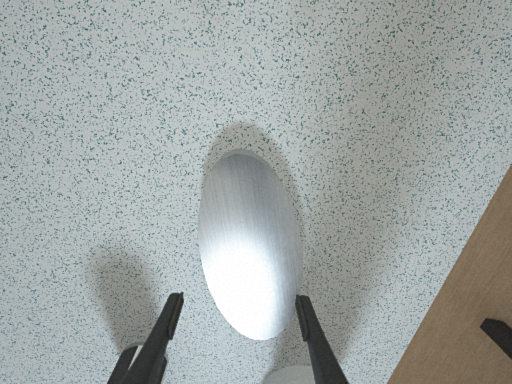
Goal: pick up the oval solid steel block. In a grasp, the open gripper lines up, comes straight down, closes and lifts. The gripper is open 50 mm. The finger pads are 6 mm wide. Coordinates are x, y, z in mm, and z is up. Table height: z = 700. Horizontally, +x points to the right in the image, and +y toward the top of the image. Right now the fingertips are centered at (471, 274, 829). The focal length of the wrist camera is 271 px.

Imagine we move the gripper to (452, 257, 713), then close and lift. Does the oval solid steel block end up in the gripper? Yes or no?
No

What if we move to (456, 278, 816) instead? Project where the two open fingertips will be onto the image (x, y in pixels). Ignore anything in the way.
(157, 272) and (260, 274)

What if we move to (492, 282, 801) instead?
(234, 247) and (326, 250)

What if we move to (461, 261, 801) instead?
(178, 280) and (268, 282)

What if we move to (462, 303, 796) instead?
(175, 207) and (271, 210)
